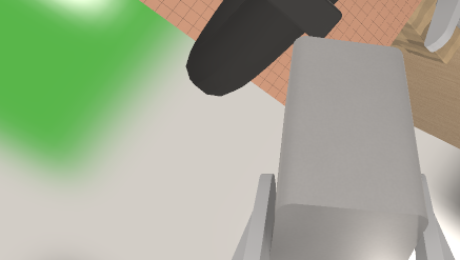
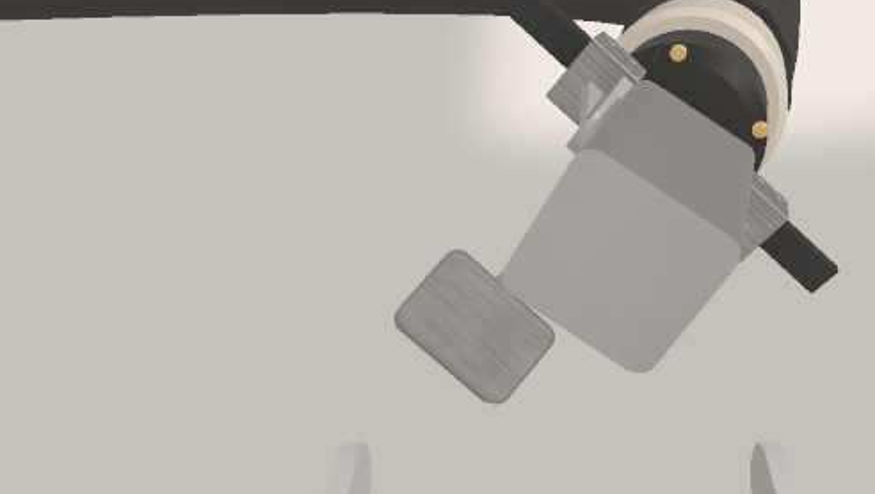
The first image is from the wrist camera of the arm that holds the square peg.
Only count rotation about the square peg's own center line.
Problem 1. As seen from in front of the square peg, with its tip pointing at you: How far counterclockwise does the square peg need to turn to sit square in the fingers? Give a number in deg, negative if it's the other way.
-9
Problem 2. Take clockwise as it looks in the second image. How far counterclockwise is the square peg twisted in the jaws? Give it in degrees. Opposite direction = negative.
9
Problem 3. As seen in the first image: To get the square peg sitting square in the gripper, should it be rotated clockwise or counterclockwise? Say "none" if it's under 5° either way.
counterclockwise
